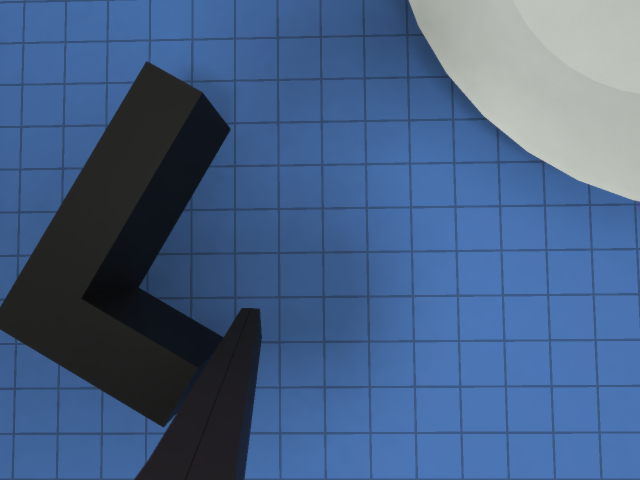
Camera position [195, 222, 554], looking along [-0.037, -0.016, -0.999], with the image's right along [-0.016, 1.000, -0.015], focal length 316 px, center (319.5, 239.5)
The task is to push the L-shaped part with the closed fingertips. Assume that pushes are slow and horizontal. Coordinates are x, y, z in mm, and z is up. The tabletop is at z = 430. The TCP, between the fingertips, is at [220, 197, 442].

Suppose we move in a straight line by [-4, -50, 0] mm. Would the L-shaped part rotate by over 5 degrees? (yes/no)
yes

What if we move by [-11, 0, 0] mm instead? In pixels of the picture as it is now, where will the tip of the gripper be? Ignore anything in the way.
[253, 289]

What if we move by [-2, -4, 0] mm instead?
[242, 313]
